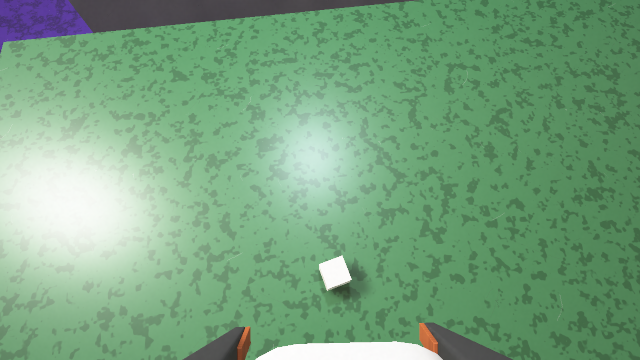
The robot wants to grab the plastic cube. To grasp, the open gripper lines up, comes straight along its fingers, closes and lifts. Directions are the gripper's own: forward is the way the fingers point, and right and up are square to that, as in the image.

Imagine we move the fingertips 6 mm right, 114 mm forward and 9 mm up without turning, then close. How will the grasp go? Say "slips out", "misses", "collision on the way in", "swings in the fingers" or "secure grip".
slips out
